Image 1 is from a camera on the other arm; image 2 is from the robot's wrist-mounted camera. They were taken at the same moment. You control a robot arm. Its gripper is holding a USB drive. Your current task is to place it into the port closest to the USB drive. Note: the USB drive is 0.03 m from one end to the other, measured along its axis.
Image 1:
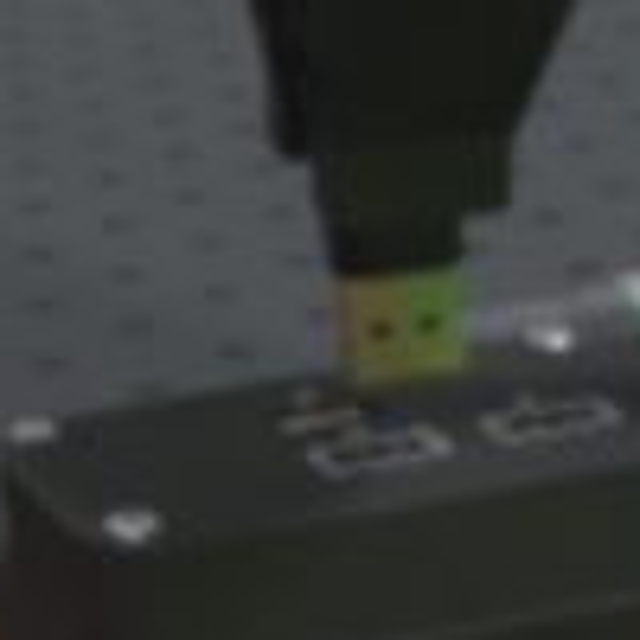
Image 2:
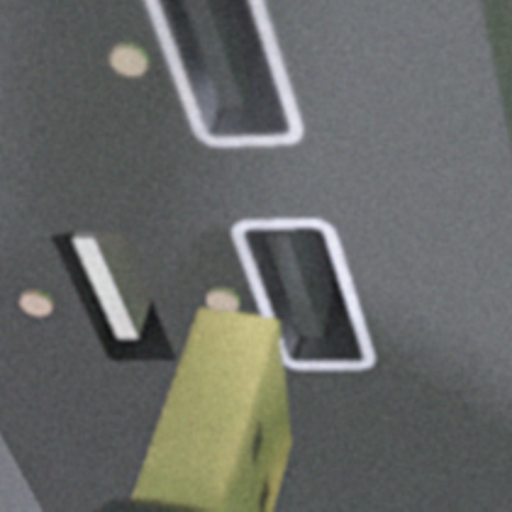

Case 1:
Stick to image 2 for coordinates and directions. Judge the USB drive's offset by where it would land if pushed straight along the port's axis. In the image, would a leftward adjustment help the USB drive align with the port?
No

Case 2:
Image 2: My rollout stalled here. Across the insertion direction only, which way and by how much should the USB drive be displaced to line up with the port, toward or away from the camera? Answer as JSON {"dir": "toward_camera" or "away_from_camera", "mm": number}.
{"dir": "away_from_camera", "mm": 2.8}

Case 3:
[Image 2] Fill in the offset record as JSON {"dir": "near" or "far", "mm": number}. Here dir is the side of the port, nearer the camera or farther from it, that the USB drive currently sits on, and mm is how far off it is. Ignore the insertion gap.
{"dir": "near", "mm": 2.8}

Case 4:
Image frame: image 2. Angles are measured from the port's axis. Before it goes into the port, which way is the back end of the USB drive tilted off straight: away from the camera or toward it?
The back end is tilted 2° away from the camera.

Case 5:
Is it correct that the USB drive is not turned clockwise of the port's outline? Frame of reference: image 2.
No
